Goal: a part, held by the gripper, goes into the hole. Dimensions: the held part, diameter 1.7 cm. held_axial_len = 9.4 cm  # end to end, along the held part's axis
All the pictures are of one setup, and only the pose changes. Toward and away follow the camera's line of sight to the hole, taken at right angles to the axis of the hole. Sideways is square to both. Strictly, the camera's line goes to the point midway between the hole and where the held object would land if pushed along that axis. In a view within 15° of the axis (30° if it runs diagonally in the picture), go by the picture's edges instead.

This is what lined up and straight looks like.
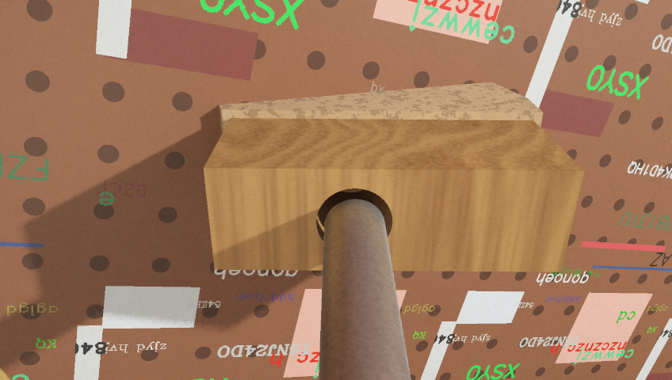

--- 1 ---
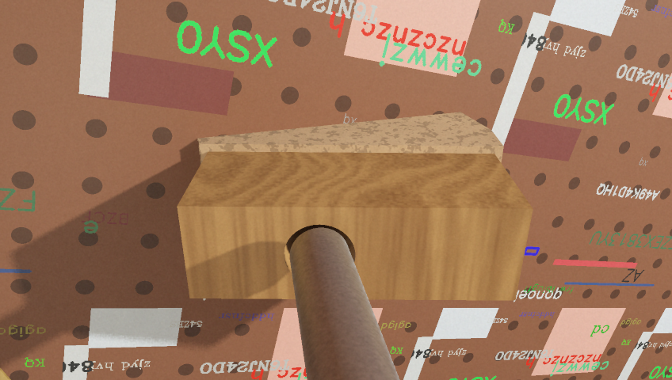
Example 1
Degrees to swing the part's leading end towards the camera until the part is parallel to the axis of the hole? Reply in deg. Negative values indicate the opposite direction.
7
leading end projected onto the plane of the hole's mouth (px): (319, 241)

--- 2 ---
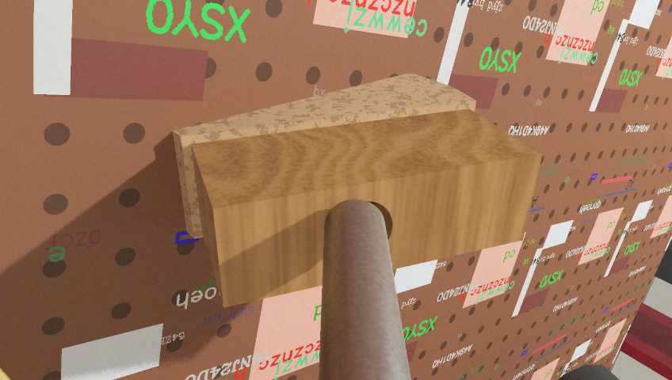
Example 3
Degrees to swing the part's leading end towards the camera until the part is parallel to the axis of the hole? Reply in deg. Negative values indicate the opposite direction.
14
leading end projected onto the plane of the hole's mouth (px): (351, 218)

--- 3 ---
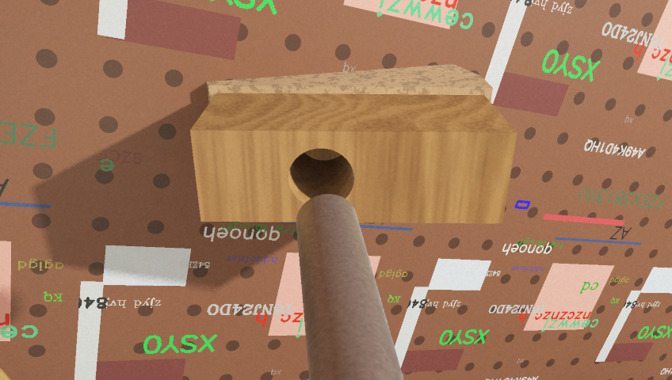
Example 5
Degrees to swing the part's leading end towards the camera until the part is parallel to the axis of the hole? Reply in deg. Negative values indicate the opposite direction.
-1
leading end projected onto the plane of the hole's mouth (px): (327, 176)

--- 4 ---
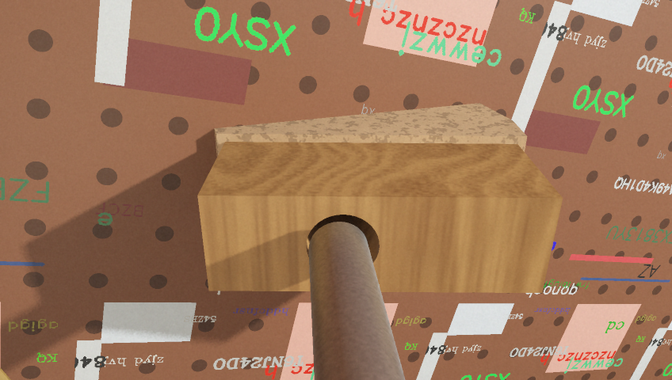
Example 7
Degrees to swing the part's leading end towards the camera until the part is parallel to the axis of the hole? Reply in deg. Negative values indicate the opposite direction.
5
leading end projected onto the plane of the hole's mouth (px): (337, 240)
